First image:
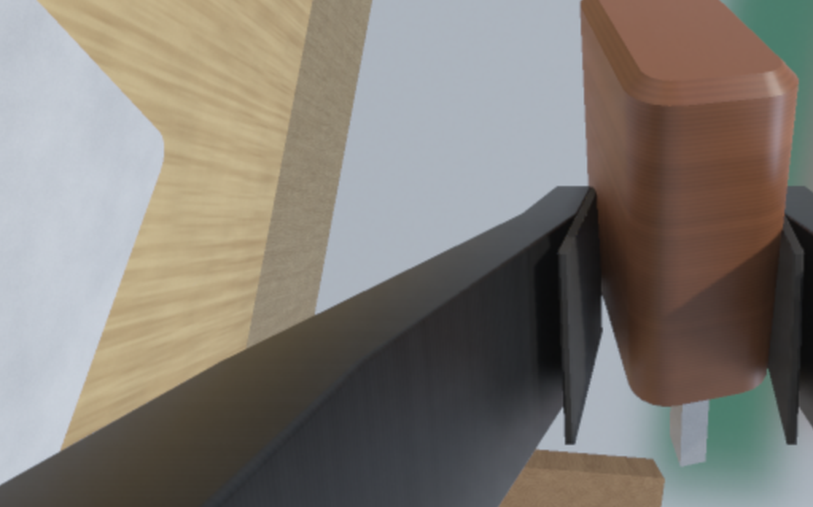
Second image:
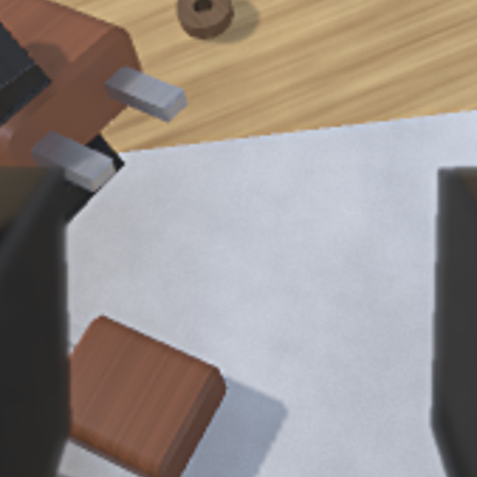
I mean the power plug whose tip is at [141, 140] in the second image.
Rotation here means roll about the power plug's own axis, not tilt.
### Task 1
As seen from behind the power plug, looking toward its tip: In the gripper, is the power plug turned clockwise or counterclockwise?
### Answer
Counterclockwise
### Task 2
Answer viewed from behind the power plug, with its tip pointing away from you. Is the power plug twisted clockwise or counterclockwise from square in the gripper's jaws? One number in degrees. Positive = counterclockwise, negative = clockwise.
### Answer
16
